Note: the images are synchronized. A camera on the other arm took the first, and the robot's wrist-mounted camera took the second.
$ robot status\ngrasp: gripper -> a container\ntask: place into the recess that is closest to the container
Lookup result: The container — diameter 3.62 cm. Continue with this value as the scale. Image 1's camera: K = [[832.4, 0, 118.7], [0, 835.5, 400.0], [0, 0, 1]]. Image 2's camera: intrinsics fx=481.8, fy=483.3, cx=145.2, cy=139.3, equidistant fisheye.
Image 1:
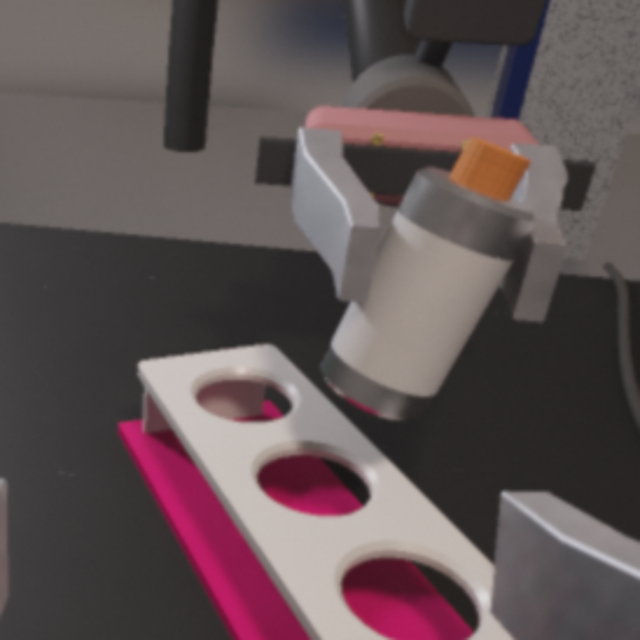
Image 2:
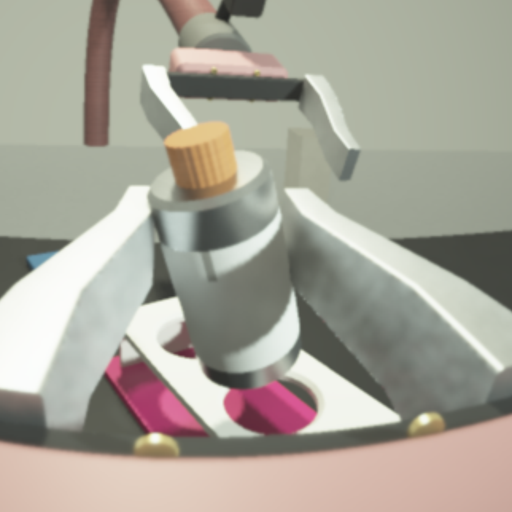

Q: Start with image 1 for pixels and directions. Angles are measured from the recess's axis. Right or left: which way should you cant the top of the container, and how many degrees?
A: Left, 15 degrees
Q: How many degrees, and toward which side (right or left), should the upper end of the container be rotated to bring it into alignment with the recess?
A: 15° to the left
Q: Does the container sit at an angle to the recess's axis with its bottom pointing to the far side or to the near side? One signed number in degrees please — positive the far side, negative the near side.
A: -9
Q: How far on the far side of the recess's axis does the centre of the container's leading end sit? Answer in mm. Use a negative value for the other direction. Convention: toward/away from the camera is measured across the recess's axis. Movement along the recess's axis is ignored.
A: 10.8
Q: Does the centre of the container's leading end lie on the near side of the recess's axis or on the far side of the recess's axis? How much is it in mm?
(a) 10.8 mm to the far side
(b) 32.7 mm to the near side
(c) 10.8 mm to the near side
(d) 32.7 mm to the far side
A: a
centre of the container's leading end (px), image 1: (369, 392)
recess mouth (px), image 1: (314, 476)
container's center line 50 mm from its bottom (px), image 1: (444, 253)
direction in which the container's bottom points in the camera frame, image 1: [-0.32, 0.83, 0.45]
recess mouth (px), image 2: (271, 398)
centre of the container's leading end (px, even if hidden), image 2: (250, 355)
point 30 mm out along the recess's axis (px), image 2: (282, 338)
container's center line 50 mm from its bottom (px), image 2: (222, 236)
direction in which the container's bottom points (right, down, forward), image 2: [0.28, 0.92, 0.28]
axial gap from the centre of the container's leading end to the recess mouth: 29.7 mm
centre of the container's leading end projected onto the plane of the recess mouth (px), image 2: (241, 415)
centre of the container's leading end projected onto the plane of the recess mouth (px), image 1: (354, 466)
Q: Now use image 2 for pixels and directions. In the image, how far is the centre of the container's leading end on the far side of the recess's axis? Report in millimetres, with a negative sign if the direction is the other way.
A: -12.5
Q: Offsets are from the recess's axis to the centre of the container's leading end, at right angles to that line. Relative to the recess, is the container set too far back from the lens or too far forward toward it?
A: Too far forward toward the lens, 12.5 mm.
